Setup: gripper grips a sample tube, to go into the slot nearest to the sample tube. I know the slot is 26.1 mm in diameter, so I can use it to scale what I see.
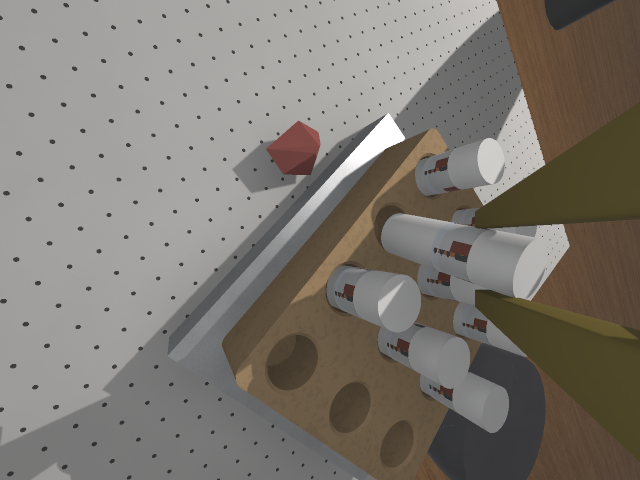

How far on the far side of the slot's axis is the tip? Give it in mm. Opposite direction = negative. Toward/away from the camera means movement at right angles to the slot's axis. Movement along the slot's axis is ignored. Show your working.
Tip at (395, 233), slot at (394, 227)
Gap along the axis ≈ 2.5 mm
Pushed straight in, it lands at (392, 233)
Its miss has a component of 2.1 px towards the camera
Scale that way ≈ 1.31 px/mm
Offset = 2.1 / 1.31 = 1.6 mm
Answer: -1.6
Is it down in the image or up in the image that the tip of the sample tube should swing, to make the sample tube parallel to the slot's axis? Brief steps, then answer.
Tip at (395, 233)
50 mm back along its center line: (482, 257)
If it were straight, that would be at (482, 230)
The difference has a component of 26.6 px down in the image
At about 2.43 px/mm, that's 26.6 / 2.43 = 10.9 mm
Its tail end leans asin(10.9 / 50) = 13° that way, so its tip points up in the image
Answer: Down
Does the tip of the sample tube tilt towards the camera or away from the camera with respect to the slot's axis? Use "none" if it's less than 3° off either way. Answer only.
none
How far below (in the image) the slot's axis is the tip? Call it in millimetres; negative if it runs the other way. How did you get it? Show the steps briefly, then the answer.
Tip at (395, 233), slot at (394, 227)
Gap along the axis ≈ 2.5 mm
Pushed straight in, it lands at (392, 233)
Its miss has a component of 5.9 px down in the image
Scale that way ≈ 1.72 px/mm
Offset = 5.9 / 1.72 = 3.4 mm
Answer: 3.4
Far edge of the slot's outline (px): (410, 226)
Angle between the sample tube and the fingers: 32°
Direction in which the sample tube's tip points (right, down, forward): [-0.49, -0.22, 0.84]
